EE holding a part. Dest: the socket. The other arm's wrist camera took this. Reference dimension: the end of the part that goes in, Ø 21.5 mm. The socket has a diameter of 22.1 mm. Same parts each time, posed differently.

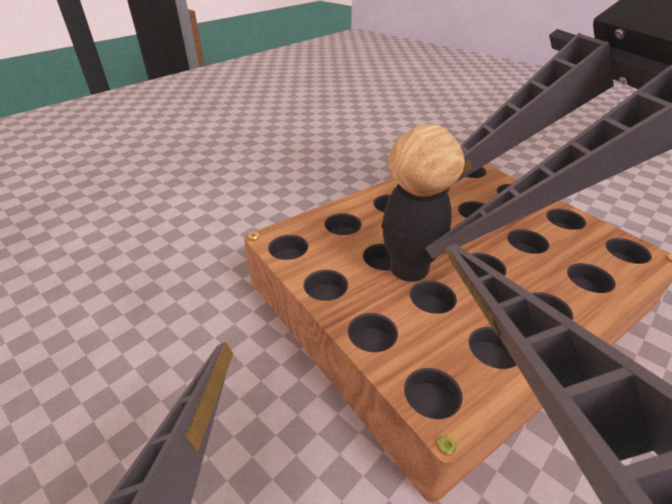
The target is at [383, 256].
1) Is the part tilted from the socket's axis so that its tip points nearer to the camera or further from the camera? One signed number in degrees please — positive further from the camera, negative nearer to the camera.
0

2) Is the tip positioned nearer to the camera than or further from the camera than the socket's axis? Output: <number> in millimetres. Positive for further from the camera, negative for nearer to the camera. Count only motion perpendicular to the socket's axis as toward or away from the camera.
-9

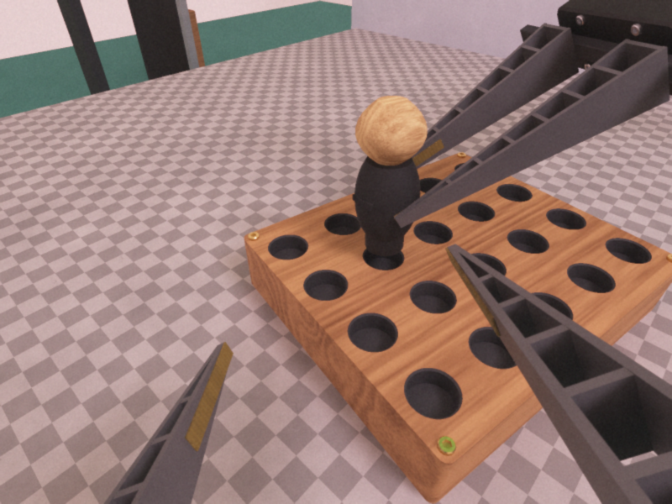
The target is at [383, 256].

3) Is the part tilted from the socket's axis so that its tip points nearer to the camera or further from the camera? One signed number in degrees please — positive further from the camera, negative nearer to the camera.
-4

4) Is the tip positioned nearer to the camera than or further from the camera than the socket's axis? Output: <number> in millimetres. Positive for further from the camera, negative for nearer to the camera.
0
